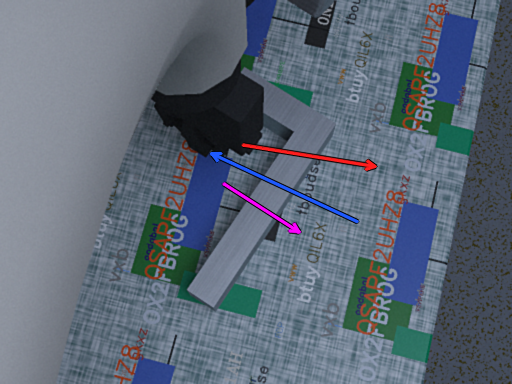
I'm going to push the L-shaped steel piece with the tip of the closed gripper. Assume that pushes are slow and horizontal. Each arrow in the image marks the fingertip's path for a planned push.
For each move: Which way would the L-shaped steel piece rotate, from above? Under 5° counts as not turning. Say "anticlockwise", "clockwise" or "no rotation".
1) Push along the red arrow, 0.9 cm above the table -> clockwise
